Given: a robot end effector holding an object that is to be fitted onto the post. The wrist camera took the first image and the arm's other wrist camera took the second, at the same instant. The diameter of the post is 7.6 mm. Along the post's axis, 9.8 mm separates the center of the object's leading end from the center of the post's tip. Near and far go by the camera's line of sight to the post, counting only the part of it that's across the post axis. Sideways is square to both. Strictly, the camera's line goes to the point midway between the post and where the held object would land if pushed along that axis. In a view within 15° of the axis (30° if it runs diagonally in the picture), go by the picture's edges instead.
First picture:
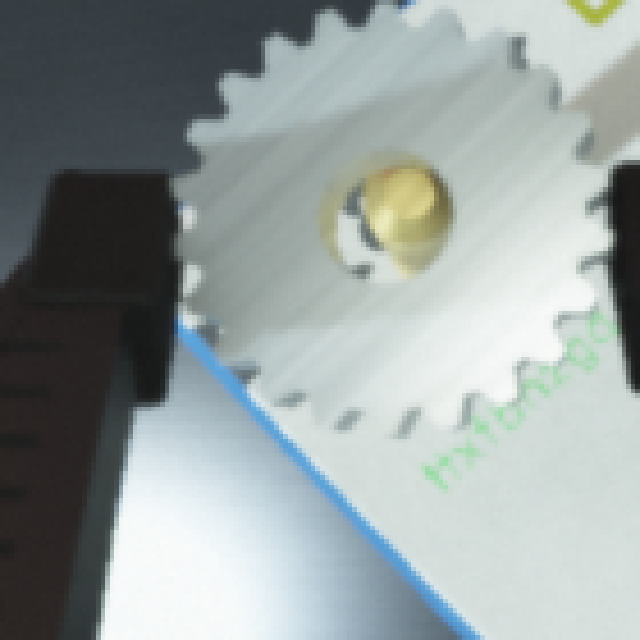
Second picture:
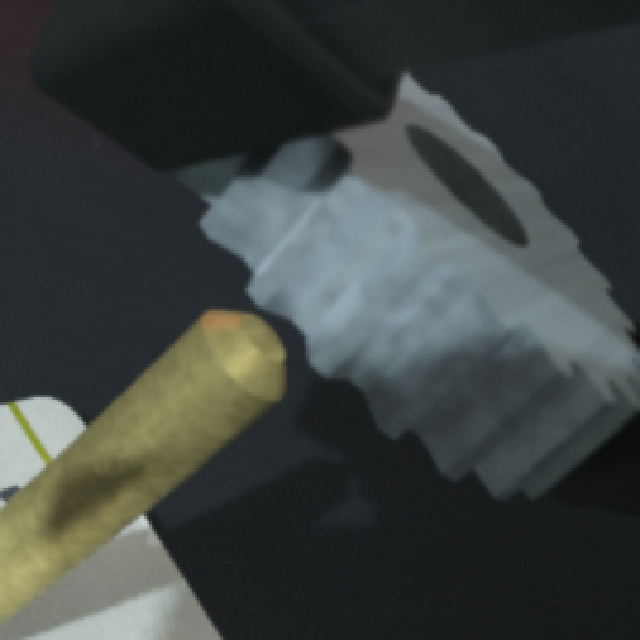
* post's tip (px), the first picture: (408, 193)
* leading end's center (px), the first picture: (401, 229)
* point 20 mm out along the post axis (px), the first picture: (392, 150)
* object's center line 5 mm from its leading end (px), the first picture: (391, 220)
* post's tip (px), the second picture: (263, 337)
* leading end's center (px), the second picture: (383, 278)
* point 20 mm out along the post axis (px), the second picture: (481, 122)
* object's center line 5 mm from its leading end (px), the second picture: (438, 217)
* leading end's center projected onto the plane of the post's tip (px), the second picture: (271, 380)
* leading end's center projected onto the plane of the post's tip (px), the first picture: (408, 245)
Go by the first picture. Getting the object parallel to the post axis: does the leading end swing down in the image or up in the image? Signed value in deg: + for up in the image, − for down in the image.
0
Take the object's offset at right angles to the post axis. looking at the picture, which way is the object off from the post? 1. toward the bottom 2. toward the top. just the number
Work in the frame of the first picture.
1
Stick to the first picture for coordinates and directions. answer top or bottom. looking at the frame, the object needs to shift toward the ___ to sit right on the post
top
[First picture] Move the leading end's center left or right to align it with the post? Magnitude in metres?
0.0000 m
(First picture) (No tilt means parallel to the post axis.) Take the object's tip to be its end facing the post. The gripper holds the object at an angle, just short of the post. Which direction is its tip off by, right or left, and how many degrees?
Right, 4 degrees
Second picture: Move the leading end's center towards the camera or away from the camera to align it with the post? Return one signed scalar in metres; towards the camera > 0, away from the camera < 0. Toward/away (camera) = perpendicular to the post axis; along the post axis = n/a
-0.0034
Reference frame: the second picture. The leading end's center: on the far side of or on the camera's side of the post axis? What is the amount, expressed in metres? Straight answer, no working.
camera's side, 0.0034 m
